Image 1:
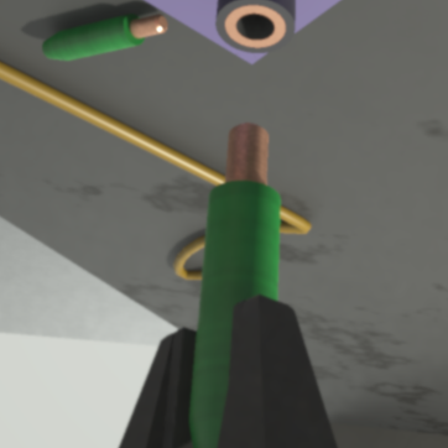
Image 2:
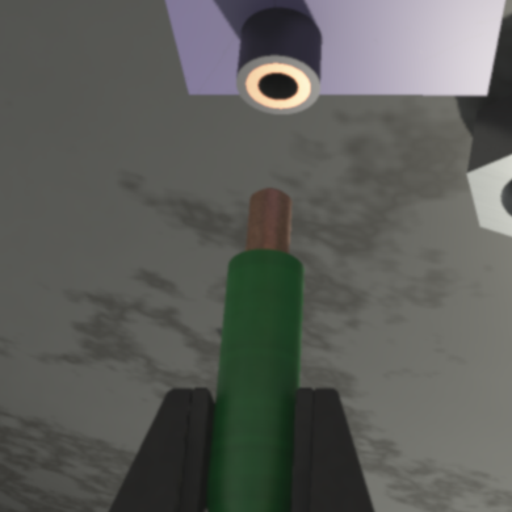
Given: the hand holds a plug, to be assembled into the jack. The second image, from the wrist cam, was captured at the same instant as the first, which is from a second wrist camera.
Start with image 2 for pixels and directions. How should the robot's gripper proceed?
It's lined up and straight, so slide it straight in.
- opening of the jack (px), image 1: [255, 26]
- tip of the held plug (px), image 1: [248, 130]
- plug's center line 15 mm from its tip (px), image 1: [243, 225]
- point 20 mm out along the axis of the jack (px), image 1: [249, 135]
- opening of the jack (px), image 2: [278, 86]
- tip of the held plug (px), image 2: [271, 196]
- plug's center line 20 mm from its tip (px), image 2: [262, 333]
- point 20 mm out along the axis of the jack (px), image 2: [270, 200]
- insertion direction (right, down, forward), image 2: [0.00, -0.86, 0.51]
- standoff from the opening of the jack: 1.9 cm
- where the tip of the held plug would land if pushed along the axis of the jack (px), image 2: [278, 85]
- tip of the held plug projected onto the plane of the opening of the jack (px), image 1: [255, 26]
